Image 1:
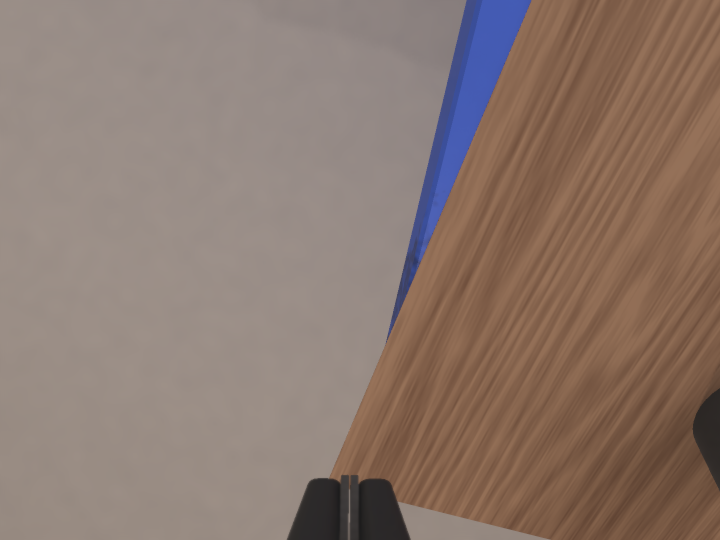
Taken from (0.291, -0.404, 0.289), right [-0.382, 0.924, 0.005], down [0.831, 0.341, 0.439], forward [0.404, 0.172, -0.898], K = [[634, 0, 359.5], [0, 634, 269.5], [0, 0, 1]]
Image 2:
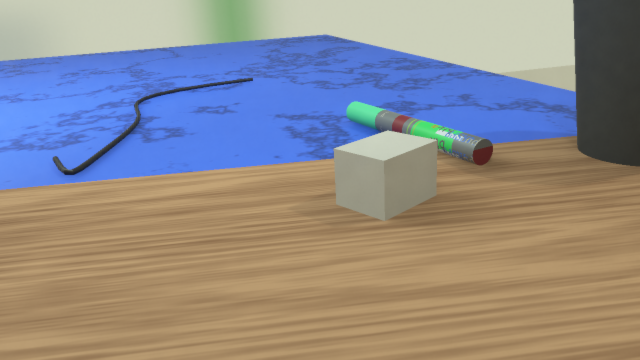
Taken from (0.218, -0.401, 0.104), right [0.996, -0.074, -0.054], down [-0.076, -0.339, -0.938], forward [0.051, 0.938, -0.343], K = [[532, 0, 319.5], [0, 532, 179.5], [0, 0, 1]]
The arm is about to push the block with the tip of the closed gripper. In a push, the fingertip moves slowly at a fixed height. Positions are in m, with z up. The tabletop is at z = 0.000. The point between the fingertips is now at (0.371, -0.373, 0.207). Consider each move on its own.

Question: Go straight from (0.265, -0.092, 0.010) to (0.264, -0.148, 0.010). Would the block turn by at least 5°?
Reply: Yes

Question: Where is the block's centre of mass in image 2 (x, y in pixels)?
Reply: (386, 172)

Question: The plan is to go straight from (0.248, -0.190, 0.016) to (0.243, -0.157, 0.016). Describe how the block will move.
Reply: It slides, and turns clockwise by about 20° (seen from above).

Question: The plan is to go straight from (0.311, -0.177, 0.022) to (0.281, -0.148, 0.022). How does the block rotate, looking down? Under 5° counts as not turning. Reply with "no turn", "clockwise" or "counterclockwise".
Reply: counterclockwise

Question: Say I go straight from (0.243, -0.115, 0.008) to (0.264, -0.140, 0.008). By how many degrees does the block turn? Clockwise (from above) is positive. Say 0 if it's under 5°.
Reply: 22
